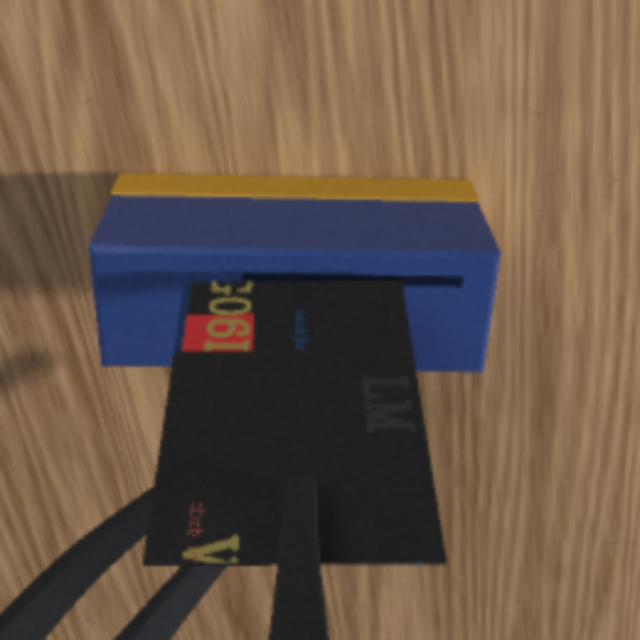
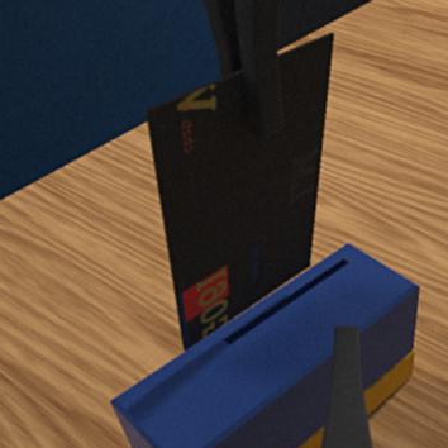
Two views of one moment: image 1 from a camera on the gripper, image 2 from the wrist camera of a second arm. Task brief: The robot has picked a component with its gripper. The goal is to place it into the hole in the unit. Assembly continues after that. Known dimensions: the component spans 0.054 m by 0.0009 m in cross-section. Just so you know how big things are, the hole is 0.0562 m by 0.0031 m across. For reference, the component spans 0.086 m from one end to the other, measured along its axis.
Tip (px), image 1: [293, 282]
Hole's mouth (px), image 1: [352, 280]
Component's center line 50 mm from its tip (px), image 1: [293, 422]
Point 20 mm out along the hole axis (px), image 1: [357, 317]
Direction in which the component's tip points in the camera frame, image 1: [-0.01, -0.65, 0.76]
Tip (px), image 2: [251, 305]
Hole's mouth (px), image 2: [290, 298]
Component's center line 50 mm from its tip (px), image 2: [250, 190]
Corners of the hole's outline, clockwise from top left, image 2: [223, 339], [344, 258], [349, 261], [229, 344]
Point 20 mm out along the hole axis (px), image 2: [286, 254]
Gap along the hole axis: 6 mm
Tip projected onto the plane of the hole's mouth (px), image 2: [253, 318]
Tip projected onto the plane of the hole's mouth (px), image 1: [293, 271]
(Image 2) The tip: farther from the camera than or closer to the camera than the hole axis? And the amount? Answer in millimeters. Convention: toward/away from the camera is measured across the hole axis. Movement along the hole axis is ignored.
Closer, 7 mm
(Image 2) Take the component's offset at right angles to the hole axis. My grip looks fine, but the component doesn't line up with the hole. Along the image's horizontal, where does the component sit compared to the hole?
To the left of it.
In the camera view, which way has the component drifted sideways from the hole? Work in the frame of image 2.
To the left
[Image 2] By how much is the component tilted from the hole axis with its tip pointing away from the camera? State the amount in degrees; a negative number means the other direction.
7.2
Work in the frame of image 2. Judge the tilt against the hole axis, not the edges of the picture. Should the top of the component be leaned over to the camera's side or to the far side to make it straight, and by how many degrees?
To the far side, 7.2 degrees.
